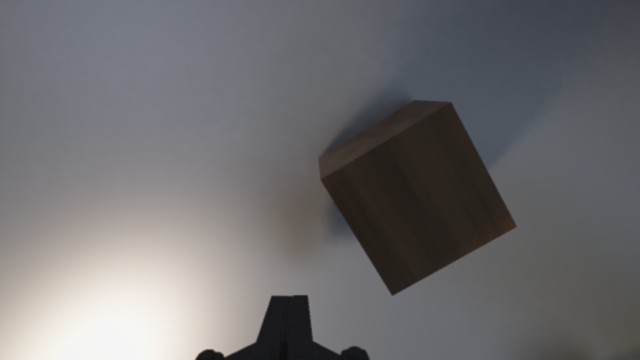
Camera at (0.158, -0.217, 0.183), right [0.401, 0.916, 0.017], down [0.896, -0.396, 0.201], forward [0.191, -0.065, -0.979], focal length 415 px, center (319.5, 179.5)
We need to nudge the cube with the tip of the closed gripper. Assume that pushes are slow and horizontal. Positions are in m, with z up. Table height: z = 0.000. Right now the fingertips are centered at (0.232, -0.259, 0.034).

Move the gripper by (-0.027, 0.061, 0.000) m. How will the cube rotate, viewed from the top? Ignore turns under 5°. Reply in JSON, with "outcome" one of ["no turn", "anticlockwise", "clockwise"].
{"outcome": "no turn"}
